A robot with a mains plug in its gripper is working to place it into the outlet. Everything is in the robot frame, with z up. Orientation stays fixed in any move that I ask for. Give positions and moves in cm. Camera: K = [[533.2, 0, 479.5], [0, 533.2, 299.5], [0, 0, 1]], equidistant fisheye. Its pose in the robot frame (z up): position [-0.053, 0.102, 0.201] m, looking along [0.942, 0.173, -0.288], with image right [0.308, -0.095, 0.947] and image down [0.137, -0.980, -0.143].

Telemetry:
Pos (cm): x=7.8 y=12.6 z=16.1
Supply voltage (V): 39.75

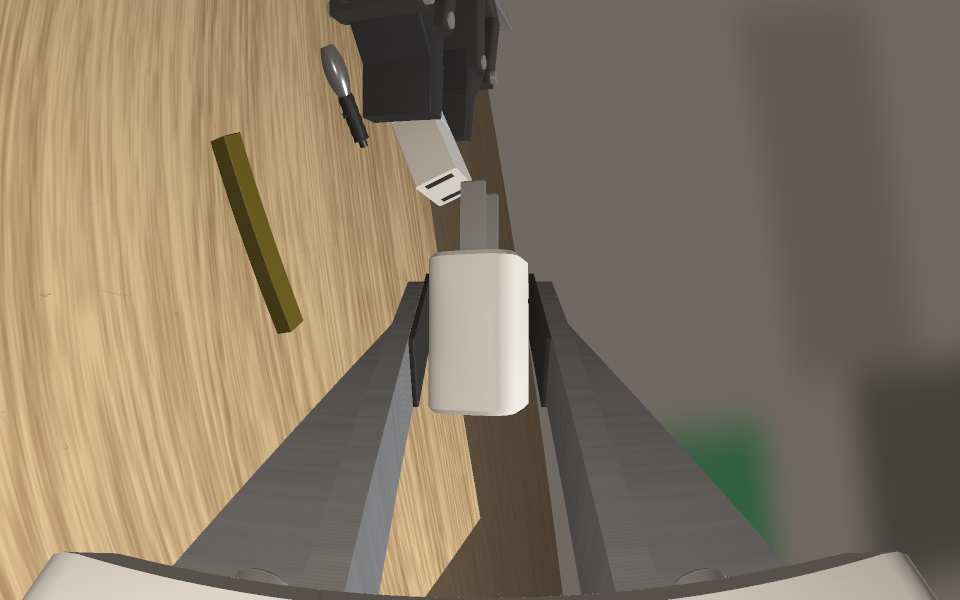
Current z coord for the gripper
16.1 cm
